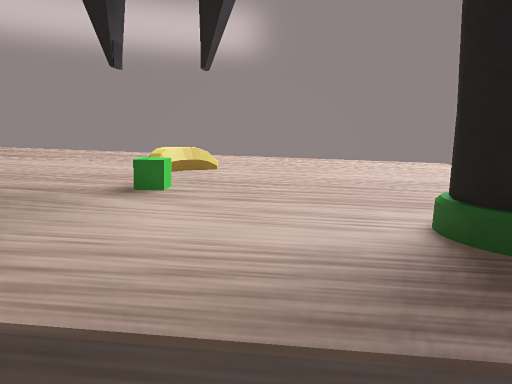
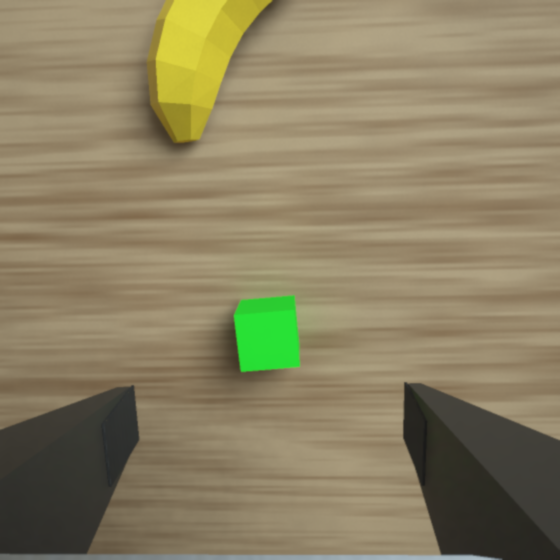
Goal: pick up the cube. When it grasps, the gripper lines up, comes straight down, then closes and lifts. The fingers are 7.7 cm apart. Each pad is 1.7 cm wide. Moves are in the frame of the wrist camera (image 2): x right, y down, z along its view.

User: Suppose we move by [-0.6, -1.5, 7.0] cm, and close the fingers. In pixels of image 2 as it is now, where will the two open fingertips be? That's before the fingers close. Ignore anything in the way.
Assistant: [170, 333] and [348, 330]

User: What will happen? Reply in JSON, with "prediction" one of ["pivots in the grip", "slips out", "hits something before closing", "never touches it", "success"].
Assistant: {"prediction": "never touches it"}
